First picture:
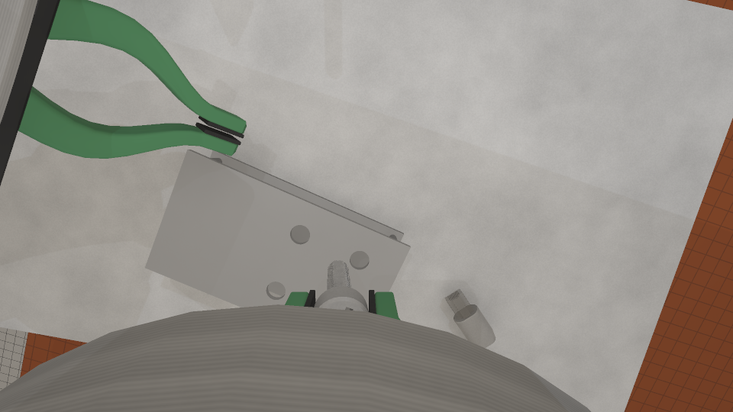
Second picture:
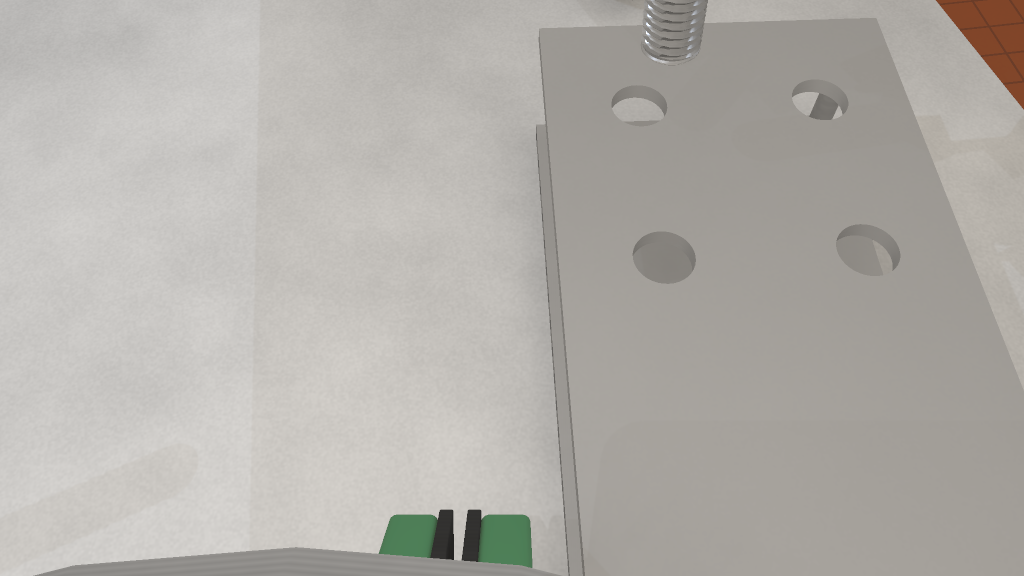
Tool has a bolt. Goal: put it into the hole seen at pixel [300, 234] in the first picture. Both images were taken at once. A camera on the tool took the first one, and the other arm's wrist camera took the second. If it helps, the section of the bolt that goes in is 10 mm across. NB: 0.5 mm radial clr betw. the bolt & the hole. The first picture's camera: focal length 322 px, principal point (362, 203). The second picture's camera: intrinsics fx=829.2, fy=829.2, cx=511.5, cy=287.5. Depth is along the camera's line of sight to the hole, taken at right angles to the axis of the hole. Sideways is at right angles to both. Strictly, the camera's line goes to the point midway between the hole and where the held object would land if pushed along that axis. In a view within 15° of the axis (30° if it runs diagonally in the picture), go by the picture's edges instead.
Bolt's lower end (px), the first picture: (337, 269)
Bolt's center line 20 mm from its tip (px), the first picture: (339, 286)
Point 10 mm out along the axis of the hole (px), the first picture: (296, 239)
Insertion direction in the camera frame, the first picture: [0.00, -0.16, 0.99]
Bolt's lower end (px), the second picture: (670, 47)
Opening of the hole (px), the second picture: (664, 257)
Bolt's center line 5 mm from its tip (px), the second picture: (673, 21)
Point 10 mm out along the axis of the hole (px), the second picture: (673, 223)
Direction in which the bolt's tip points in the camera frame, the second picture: [0.05, 0.59, 0.80]
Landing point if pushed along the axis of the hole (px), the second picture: (649, 147)
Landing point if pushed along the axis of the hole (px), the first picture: (341, 253)
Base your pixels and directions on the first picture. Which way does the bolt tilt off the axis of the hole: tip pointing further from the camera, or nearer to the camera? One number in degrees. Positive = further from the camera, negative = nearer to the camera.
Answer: 2
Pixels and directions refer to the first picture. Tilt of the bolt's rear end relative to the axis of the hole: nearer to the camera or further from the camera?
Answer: Nearer
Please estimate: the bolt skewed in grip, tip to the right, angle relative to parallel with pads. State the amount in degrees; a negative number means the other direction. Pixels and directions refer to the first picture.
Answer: -6
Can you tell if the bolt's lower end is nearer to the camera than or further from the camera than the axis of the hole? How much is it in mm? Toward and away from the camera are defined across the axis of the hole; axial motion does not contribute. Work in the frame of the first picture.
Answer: 0.4 mm further
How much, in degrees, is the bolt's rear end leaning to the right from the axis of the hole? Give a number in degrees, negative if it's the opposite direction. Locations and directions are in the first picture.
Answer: 5
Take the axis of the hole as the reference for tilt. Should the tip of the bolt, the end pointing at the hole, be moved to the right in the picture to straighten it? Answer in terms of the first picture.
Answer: Yes
